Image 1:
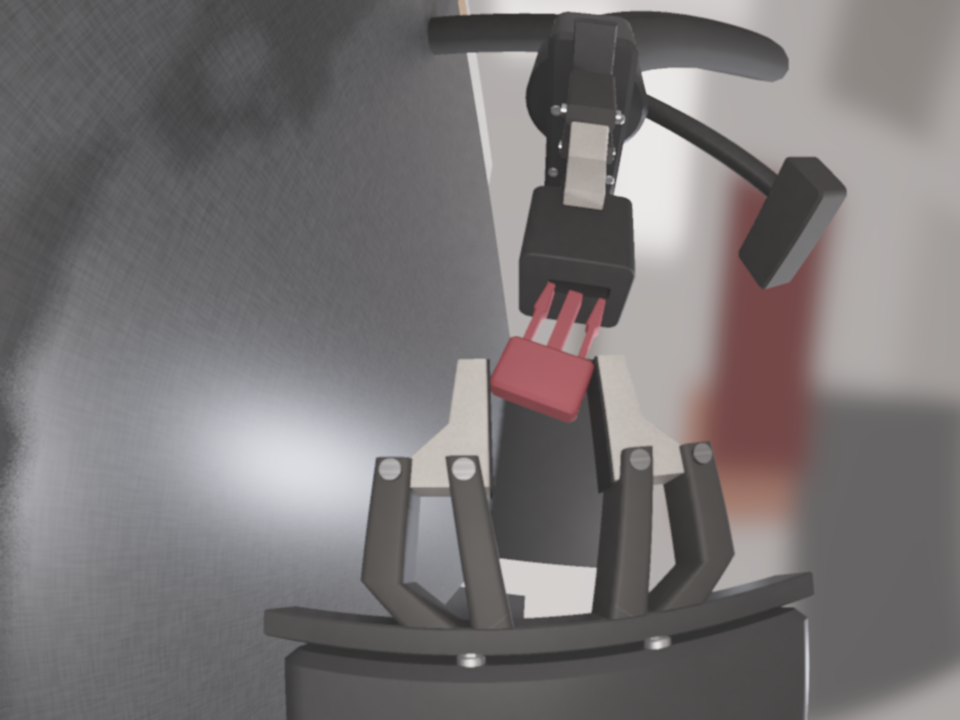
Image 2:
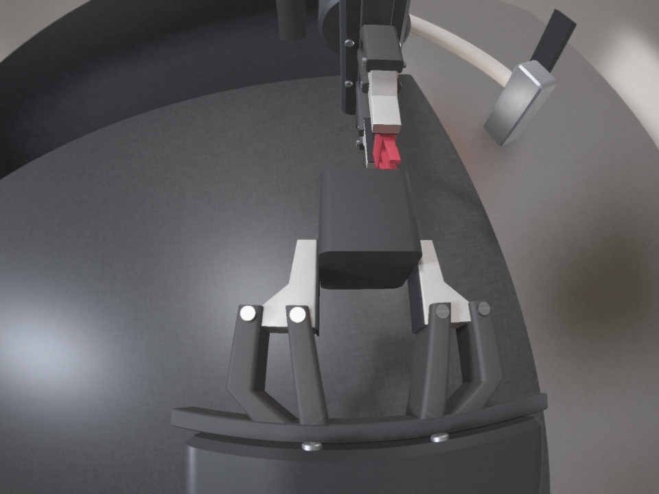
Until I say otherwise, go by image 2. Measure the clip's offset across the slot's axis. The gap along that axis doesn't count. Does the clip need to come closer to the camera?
Yes.

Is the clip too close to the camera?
No.

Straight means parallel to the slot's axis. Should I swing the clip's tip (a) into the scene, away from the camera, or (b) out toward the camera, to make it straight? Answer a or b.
a

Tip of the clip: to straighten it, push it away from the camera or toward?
Away

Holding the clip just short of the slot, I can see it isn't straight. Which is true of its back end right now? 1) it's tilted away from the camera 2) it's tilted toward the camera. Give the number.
1

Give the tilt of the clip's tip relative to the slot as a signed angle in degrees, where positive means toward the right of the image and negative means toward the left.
+2°

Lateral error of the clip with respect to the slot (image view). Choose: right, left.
Right
